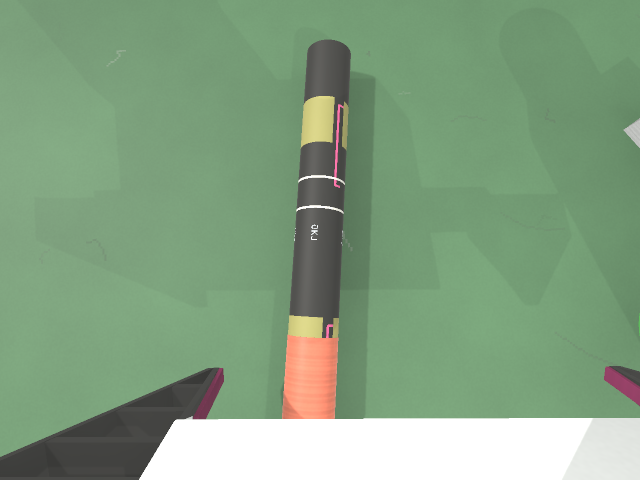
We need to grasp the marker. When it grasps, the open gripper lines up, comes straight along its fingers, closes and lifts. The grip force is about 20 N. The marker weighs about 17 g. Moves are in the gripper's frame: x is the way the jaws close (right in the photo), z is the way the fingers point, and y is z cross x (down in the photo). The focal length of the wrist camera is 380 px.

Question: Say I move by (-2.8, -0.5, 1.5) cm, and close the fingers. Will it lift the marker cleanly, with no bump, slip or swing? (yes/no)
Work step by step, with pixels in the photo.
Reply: Open fingertips: (147, 336) and (483, 334)
Their height above the table: 0.9 cm
Way in: clear.
The fingers overlap it by 0.8 cm from their tips.
Width at the pads: 1.5 cm
Once gripped, the pads press on it about 5° from head-on.
Weight: about 17 g
Center of mass: (318, 244)
The pads can hold that.
Answer: yes

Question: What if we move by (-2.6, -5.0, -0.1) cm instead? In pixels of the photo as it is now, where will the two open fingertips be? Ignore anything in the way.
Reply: (112, 194) and (525, 191)

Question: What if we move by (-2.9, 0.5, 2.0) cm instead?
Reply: (153, 357) and (469, 355)

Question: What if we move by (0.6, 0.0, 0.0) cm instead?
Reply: (245, 375) and (625, 373)
